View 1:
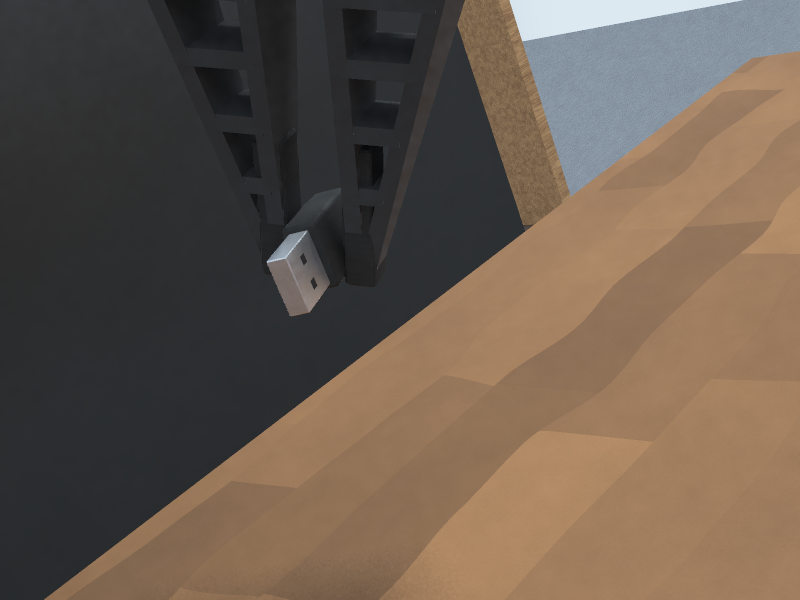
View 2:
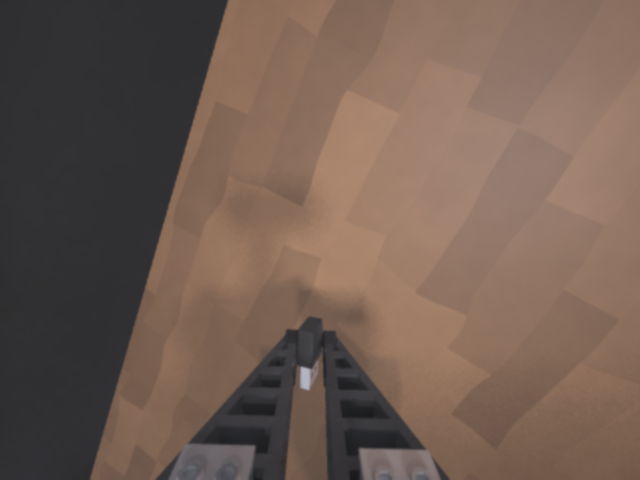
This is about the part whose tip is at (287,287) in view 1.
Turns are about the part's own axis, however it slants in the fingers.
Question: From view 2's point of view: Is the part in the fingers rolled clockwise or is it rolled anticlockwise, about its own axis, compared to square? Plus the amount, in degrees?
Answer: clockwise, 20°

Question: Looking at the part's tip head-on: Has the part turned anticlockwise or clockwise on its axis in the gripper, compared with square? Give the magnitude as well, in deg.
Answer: anticlockwise, 20°

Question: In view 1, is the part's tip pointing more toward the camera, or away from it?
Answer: toward

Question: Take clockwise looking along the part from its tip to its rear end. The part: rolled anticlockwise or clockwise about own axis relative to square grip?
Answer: anticlockwise
